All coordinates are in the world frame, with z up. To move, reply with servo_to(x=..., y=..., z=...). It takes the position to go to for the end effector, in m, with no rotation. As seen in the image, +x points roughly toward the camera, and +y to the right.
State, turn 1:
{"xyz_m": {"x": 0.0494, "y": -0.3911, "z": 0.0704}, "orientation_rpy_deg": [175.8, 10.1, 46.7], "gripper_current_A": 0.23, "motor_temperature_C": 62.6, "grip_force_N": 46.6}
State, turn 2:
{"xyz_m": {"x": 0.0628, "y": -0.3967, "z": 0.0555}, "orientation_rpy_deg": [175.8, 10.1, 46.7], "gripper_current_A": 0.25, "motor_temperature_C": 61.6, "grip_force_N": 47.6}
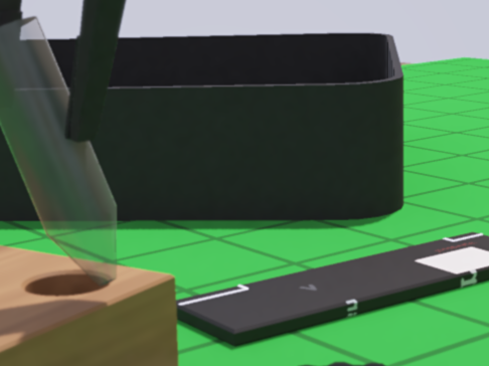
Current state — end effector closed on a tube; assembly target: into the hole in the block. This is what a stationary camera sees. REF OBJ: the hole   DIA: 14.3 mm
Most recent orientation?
[175.8, 10.1, 46.7]

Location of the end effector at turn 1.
{"x": 0.0494, "y": -0.3911, "z": 0.0704}

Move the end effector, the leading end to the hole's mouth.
servo_to(x=0.0511, y=-0.4046, z=0.0522)
